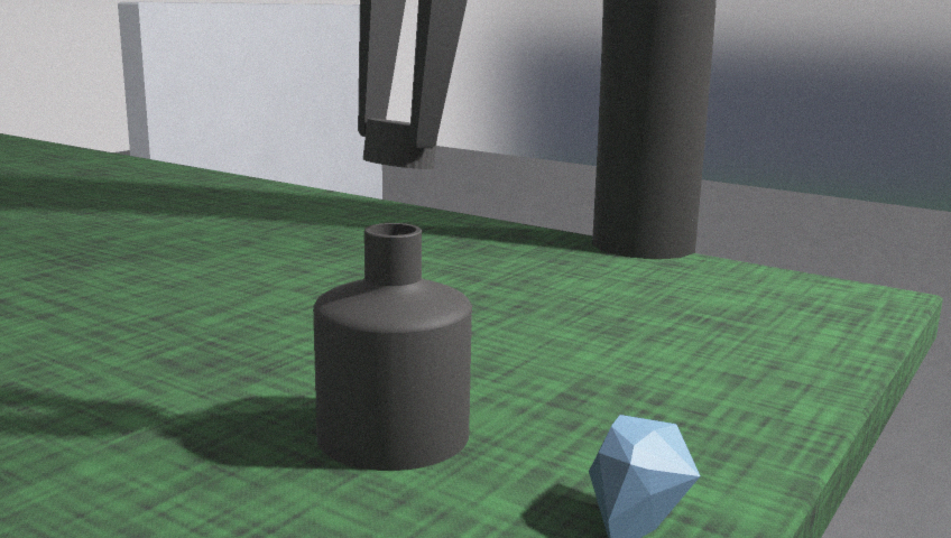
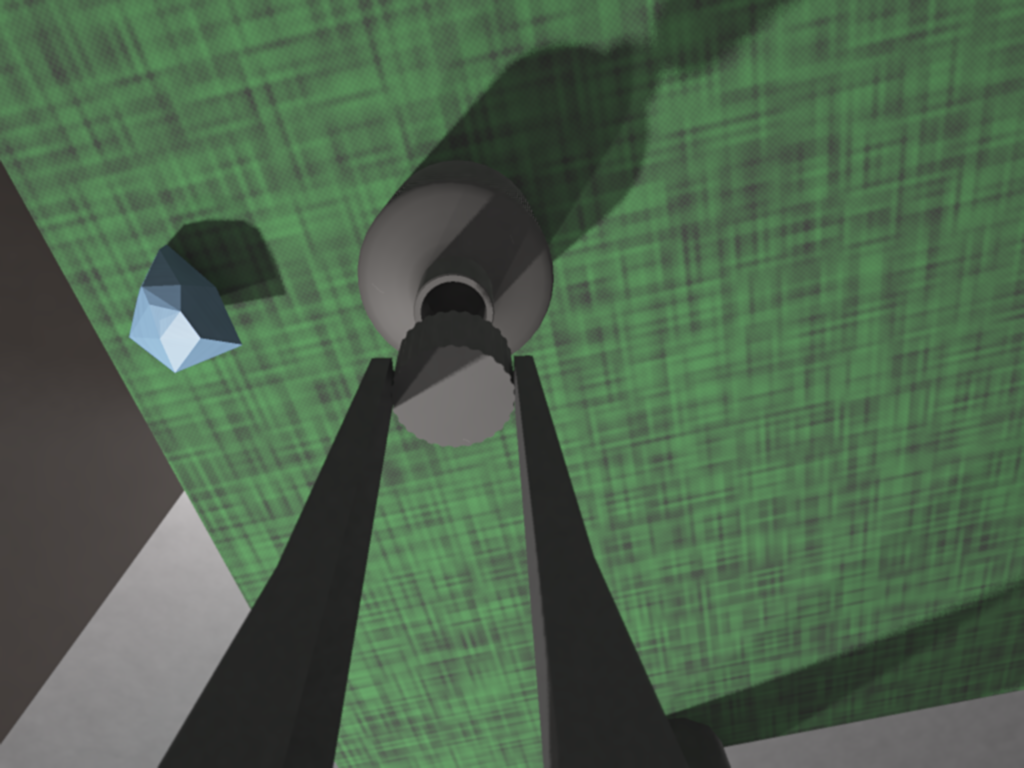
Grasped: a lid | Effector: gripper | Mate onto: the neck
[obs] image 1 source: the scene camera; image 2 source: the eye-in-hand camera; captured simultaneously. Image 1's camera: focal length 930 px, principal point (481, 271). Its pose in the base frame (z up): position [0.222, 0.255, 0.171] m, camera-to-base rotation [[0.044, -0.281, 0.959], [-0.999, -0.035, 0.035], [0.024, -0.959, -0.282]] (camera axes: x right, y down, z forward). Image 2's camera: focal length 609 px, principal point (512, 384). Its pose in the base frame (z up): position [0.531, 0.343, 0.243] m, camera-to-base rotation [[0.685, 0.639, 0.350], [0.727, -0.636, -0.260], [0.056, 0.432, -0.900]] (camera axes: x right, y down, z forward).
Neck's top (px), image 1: (392, 229)
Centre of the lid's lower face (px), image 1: (398, 163)
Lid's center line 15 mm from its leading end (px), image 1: (402, 123)
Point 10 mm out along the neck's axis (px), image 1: (392, 203)
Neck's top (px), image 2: (453, 313)
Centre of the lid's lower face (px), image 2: (455, 361)
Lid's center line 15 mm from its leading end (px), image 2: (453, 398)
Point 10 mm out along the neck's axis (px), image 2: (452, 326)
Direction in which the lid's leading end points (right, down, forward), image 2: [-0.05, -0.56, 0.83]
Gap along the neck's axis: 25 mm
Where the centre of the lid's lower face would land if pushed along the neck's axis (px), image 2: (457, 325)
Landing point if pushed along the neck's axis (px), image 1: (398, 227)

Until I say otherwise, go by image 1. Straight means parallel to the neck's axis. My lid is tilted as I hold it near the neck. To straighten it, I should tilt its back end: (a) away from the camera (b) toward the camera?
b

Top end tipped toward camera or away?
away

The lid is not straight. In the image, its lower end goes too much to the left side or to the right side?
left

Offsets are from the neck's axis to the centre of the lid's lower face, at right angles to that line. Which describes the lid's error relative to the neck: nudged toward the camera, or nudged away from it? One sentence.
It's nudged away from the camera.
